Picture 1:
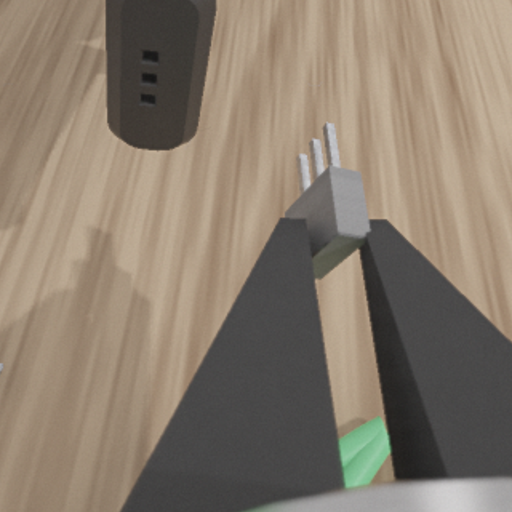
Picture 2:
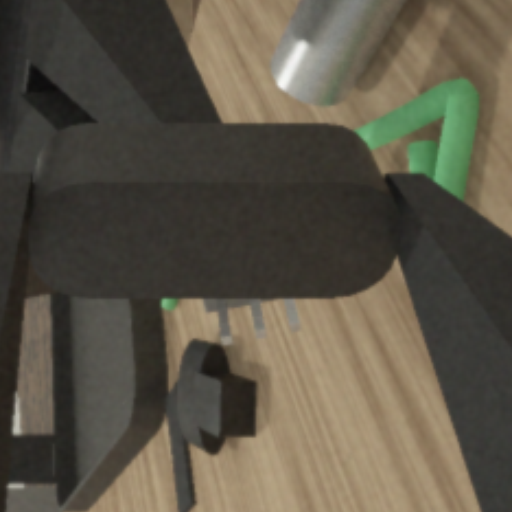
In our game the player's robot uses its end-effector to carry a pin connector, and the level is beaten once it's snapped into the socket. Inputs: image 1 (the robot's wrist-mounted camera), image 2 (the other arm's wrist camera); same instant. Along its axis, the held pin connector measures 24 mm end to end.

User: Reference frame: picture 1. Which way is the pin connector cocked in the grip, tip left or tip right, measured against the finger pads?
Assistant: Left

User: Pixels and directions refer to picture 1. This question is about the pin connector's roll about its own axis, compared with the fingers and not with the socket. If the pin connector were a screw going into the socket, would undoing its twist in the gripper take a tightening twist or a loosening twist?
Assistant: It would take a loosening twist of 24 degrees.

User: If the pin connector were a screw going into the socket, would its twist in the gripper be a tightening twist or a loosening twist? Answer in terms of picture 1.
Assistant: It would be a tightening twist of 24 degrees.

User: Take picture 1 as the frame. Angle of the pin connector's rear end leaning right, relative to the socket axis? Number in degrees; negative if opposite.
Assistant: 2

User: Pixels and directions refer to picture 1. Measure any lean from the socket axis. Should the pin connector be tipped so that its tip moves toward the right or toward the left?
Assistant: Its tip should move toward the right.

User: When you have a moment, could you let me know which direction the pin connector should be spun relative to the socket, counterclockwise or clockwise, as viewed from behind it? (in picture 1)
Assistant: Counterclockwise

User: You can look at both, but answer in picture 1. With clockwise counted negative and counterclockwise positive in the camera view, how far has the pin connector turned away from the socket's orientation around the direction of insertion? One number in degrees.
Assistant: -15°

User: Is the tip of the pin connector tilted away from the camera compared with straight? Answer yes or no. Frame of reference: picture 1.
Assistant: no

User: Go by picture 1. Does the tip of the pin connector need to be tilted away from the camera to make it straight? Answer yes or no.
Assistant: yes

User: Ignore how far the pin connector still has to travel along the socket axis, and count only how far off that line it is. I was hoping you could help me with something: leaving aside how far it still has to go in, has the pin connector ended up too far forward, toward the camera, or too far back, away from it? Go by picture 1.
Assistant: back
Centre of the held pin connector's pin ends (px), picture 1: (314, 141)
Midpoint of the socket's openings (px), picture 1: (149, 79)
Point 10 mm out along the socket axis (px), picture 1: (144, 127)
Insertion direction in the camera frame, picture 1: [-0.04, -0.82, 0.56]
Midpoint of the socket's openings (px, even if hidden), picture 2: (200, 161)
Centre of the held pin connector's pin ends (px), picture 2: (260, 334)
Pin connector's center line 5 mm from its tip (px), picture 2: (257, 312)
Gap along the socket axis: 1.2 mm
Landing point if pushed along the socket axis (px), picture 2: (262, 339)
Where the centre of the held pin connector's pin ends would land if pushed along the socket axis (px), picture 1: (314, 136)

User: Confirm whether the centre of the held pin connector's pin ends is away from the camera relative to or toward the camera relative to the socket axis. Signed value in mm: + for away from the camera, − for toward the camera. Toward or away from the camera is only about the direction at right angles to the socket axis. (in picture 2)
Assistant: 31.7
